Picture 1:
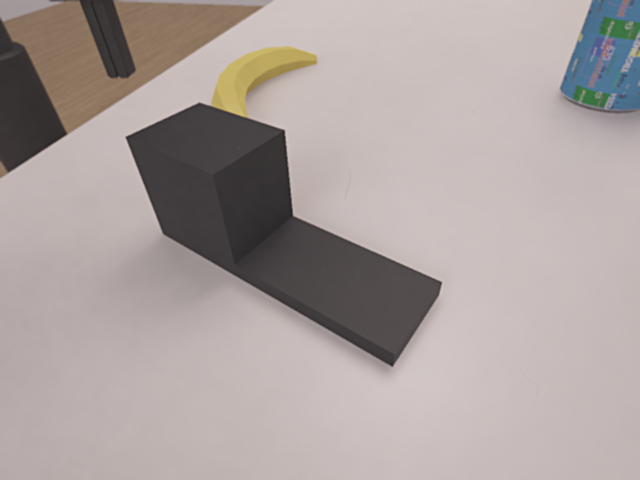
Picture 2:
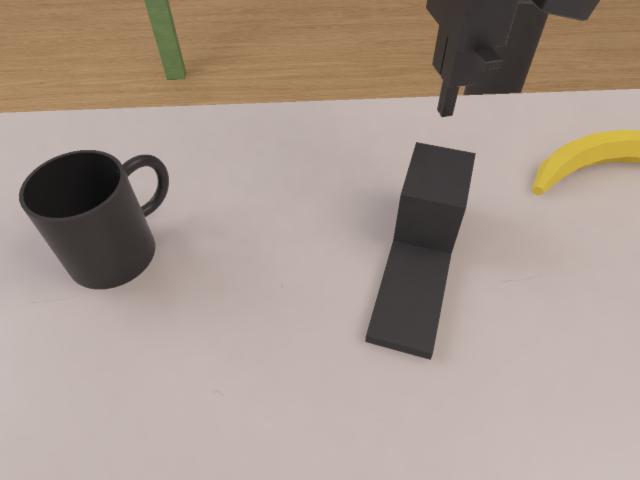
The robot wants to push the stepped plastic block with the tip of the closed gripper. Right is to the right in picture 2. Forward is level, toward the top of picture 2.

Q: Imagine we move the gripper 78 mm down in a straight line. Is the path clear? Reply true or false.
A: false
